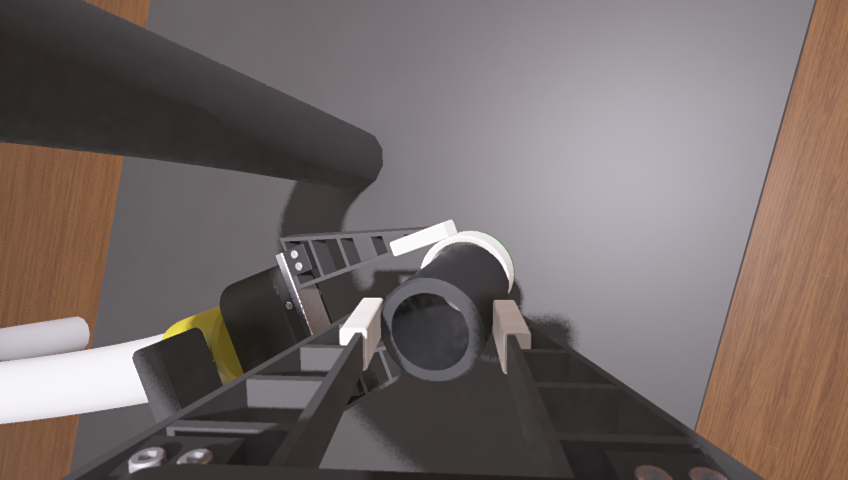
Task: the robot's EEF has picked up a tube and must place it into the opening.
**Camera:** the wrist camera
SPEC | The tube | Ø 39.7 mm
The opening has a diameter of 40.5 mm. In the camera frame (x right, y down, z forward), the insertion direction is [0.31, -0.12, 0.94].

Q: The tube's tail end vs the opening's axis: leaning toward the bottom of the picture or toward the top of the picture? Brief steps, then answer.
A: Tip at x=467, y=284
50 mm back along its center line: x=438, y=320
If it were straight, that would be at x=440, y=314
The difference has a component of 6.8 px toward the bottom of the picture
At about 2.53 px/mm, that's 6.8 / 2.53 = 2.7 mm
Its tail end leans asin(2.7 / 50) = 3° that way, so its tip points toward the top of the picture
So: down
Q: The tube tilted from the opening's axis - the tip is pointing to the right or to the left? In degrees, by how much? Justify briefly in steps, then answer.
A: Tip at x=467, y=284
50 mm back along its center line: x=438, y=320
If it were straight, that would be at x=440, y=314
The difference has a component of 1.7 px to the left
At about 2.53 px/mm, that's 1.7 / 2.53 = 0.7 mm
Its tail end leans asin(0.7 / 50) = 1° that way, so its tip points to the right
So: right, 1°
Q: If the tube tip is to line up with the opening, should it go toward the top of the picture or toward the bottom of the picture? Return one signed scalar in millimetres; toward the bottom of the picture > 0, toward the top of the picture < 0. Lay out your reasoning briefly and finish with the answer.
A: Tip at x=467, y=284, opening at x=463, y=280
Gap along the axis ≈ 11.7 mm
Pushed straight in, it lands at x=472, y=279
Its miss has a component of 2.1 px toward the top of the picture
Scale that way ≈ 1.9 px/mm
Offset = 2.1 / 1.9 = 1.1 mm
So: 1.1
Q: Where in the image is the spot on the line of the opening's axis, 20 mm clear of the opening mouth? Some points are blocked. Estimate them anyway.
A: x=453, y=289
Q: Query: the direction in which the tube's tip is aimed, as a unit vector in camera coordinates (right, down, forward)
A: [0.32, -0.17, 0.93]
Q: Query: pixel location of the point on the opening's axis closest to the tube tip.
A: x=458, y=285
